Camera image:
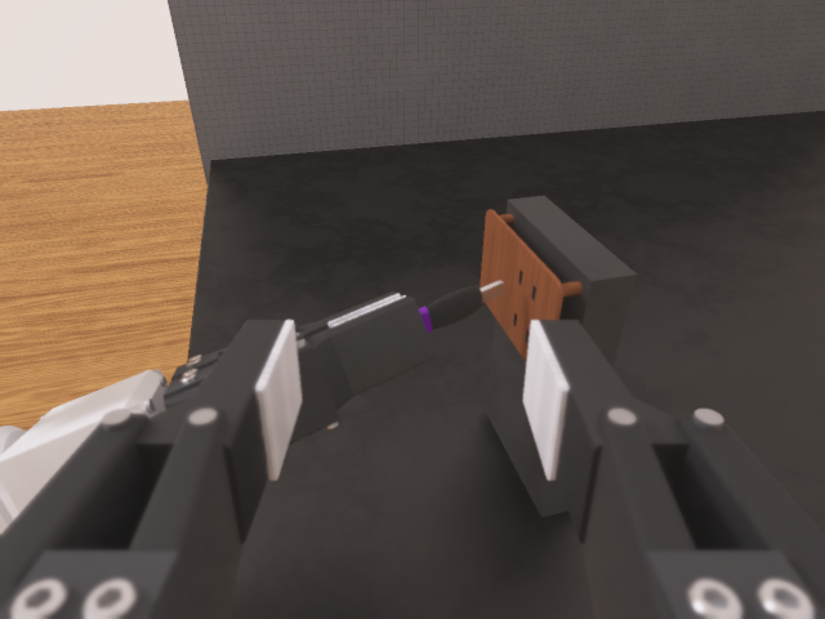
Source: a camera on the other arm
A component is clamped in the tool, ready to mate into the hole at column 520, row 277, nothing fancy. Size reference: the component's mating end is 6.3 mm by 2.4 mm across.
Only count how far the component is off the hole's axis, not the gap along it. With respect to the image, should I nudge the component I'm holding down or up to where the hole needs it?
up
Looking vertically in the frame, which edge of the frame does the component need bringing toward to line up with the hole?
The top edge
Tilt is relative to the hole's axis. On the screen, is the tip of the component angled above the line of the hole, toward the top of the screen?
Yes
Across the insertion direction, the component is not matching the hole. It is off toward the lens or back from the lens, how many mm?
Toward the lens, 4.3 mm.
